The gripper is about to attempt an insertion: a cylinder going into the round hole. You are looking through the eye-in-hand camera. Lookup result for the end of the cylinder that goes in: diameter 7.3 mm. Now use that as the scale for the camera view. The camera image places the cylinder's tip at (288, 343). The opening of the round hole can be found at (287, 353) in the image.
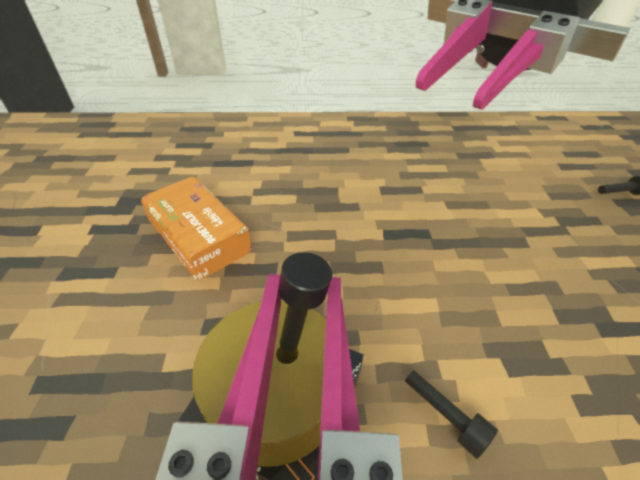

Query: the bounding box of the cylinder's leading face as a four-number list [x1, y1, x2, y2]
[279, 334, 298, 351]
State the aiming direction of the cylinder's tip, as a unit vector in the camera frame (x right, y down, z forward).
[-0.20, 0.72, 0.66]
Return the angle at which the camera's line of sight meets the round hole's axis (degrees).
29
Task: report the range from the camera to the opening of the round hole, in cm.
16.1 cm
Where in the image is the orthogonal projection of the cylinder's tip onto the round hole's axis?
(285, 339)
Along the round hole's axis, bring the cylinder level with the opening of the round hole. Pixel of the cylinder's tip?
(290, 357)
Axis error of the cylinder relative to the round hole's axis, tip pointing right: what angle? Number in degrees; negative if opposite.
-11
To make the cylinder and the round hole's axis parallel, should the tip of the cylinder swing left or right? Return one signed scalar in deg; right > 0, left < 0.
+11
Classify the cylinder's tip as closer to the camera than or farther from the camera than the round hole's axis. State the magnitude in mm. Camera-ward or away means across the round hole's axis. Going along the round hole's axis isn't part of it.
1.8 mm closer
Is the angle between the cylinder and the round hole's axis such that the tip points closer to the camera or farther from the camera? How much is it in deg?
0°
